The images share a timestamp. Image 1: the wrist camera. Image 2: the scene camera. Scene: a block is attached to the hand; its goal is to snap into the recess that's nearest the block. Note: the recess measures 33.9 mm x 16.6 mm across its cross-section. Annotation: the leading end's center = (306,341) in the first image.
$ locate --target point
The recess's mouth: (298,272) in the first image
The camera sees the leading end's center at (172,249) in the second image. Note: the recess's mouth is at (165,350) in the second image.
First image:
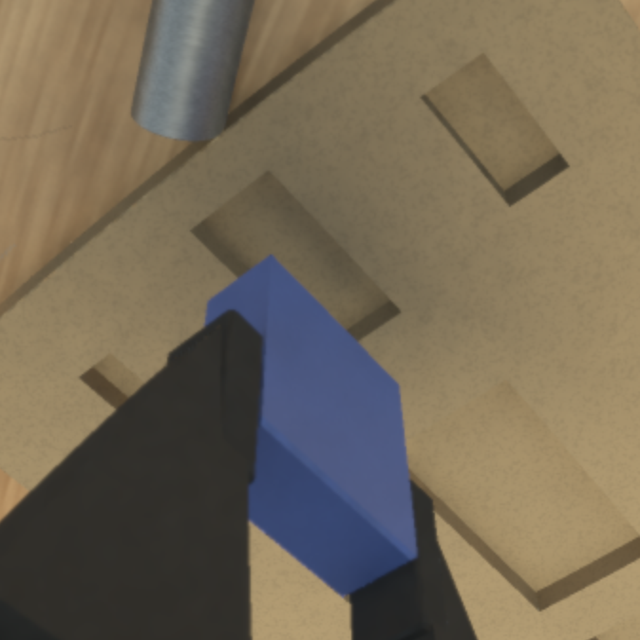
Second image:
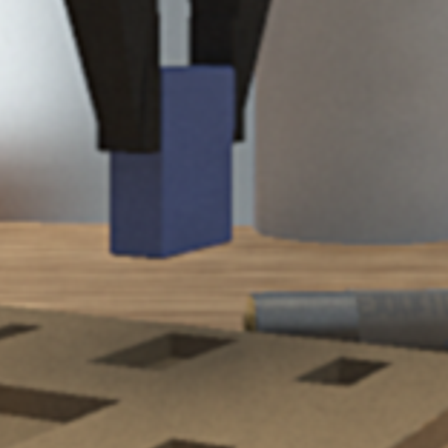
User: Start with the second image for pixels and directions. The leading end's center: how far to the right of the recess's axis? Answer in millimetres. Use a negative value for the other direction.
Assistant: 1.3
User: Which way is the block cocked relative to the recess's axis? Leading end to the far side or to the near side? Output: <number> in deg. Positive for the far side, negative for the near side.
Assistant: 0
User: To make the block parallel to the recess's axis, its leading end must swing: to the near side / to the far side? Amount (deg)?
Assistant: 0 degrees
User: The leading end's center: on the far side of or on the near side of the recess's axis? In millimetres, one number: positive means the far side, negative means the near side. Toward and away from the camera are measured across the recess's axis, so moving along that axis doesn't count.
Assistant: -0.9
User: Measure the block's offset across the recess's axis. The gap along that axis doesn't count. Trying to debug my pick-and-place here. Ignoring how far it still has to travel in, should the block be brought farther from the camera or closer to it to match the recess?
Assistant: Farther
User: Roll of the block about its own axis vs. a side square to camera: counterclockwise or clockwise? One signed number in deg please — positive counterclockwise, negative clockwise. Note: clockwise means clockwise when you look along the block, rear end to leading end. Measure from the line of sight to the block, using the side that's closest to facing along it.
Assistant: -29
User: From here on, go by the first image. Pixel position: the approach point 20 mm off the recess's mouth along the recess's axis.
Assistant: (297,342)
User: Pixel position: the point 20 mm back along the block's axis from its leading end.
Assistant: (305,429)
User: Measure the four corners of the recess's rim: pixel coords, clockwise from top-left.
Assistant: (189,230), (268,169), (402,312), (324,363)
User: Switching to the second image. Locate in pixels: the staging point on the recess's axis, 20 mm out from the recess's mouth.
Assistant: (166,253)
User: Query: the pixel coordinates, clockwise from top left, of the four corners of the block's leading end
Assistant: (113,255), (183,239), (228,243), (161,260)
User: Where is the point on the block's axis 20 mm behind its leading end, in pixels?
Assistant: (173,150)
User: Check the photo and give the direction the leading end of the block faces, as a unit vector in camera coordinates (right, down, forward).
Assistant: [-0.02, 0.99, 0.16]
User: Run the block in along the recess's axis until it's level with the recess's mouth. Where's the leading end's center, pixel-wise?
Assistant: (172,351)
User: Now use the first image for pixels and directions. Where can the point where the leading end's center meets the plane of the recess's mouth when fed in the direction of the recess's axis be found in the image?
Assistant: (306,267)
